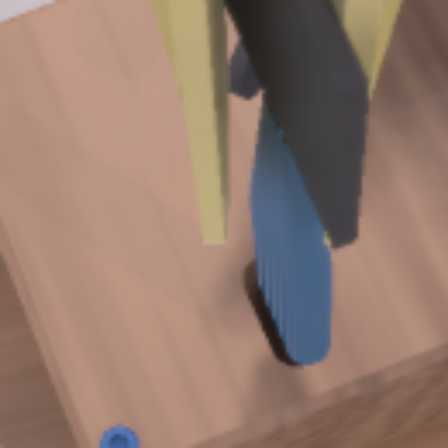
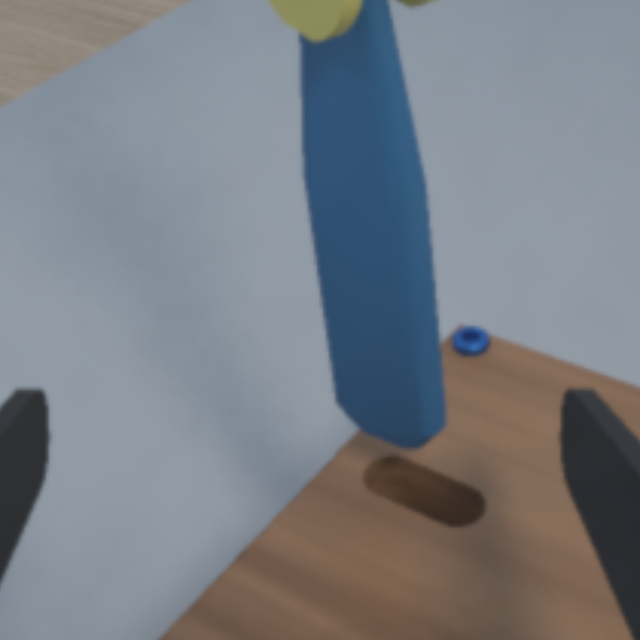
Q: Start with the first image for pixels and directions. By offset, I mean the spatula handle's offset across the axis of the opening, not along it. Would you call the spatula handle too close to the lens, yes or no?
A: Yes

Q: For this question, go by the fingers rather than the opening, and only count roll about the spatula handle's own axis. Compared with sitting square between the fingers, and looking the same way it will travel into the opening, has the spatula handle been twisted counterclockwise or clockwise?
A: counterclockwise

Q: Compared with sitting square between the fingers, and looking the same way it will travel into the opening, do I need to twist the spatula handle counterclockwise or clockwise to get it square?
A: clockwise

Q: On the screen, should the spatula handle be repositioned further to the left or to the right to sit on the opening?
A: It should be repositioned further to the left.

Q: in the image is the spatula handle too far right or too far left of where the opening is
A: too far right

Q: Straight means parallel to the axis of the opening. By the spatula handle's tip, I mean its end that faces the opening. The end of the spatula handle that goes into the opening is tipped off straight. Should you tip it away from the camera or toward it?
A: toward

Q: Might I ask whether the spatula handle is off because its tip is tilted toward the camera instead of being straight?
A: No

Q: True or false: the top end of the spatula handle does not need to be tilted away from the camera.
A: False
